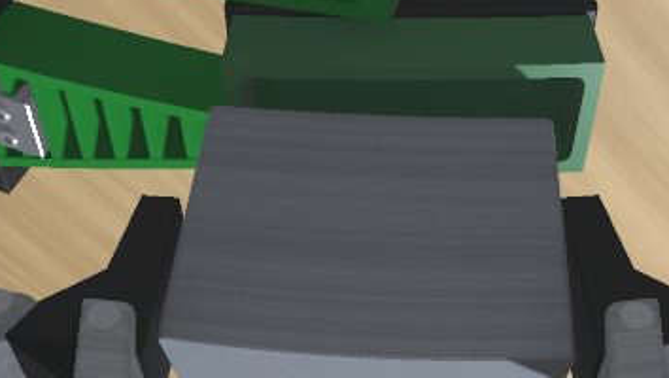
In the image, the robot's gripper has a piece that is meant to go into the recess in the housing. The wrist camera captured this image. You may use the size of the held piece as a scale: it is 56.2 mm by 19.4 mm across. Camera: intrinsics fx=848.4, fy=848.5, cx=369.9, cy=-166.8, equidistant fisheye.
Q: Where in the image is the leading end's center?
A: (380, 148)
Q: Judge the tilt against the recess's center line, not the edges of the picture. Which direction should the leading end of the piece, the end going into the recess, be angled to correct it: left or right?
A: left
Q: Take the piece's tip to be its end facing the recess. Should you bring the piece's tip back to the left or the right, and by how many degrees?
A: The left, 2.9°
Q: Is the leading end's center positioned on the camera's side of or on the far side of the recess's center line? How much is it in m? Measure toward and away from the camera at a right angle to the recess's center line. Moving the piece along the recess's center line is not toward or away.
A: 0.0027 m to the far side
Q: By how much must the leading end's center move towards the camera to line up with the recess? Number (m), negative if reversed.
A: +0.0027
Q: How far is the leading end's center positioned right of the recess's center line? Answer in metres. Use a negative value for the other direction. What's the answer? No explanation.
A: -0.0055
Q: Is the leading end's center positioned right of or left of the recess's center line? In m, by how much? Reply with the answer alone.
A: 0.0055 m left
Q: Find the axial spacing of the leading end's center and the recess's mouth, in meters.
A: 0.0029
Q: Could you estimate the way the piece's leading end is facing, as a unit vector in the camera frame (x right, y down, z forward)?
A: [0.06, -0.55, 0.84]
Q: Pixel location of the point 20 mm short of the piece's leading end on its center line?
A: (373, 250)
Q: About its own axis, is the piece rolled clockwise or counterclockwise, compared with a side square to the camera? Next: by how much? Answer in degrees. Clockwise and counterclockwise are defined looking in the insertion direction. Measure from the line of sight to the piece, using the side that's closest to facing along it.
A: 2.0° counterclockwise
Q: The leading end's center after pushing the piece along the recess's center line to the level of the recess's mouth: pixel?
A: (380, 137)
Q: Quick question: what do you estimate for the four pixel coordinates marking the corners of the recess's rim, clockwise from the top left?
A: (239, 76), (586, 76), (569, 161), (249, 162)
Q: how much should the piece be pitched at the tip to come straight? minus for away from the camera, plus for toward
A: -9.1°
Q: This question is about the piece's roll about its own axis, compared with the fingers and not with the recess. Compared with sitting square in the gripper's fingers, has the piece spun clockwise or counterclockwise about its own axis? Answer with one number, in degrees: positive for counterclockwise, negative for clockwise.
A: +0.3
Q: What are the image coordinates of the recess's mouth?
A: (412, 125)
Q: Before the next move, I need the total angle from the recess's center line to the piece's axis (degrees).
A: 9.6
